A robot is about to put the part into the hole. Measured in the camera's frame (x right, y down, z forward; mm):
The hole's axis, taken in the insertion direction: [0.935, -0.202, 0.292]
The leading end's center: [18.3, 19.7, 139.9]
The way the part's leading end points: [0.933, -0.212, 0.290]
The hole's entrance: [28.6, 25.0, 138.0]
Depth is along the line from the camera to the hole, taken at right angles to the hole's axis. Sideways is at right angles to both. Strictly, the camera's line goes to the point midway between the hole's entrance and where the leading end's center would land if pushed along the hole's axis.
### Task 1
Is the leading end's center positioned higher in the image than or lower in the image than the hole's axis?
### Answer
higher
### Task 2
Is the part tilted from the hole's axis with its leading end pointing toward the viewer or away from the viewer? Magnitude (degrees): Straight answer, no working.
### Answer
0°
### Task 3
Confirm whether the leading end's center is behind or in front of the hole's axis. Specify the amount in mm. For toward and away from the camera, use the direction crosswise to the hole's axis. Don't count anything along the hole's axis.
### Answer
2.8 mm behind
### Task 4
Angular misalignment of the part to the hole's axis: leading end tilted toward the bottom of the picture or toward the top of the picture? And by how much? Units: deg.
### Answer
1° up
